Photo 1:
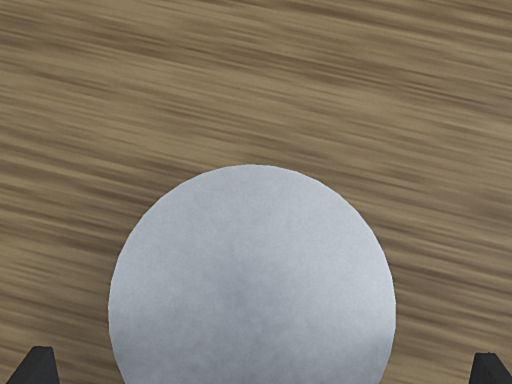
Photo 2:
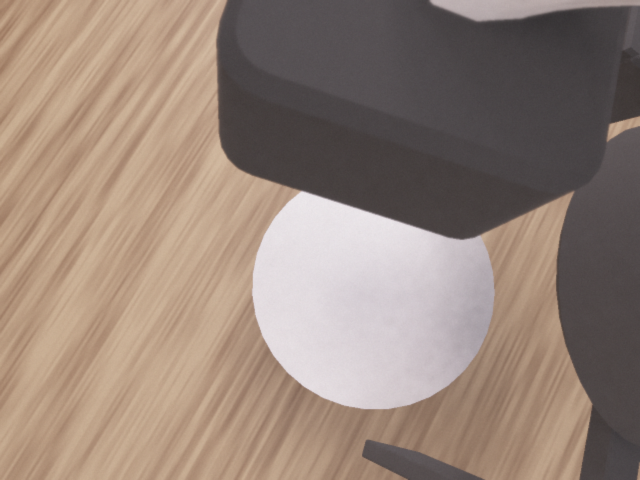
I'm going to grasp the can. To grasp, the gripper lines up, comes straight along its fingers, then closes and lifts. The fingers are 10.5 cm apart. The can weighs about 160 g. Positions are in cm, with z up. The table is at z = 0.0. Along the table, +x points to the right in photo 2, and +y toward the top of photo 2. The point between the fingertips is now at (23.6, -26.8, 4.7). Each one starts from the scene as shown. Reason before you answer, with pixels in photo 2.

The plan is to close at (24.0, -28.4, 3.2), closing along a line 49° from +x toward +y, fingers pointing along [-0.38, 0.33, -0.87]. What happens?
Open fingertips: (337, 456) and (523, 224)
Their height above the table: 3.2 cm
Way in: clear.
The fingers overlap it by 1.0 cm from their tips.
They meet a corner or a slope.
That's too steep for friction to hold.
Answer: It slips out of the fingers as they lift.

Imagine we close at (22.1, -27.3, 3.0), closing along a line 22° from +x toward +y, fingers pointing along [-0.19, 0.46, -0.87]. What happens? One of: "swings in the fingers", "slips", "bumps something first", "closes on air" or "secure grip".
Open fingertips: (241, 361) and (511, 251)
Their height above the table: 3.0 cm
Way in: clear.
The fingers overlap it by 1.3 cm from their tips.
Width at the pads: 8.4 cm
Once gripped, the pads press on it head-on.
Weight: about 160 g
Center of mass: (369, 290)
The pads can hold that.
Answer: secure grip
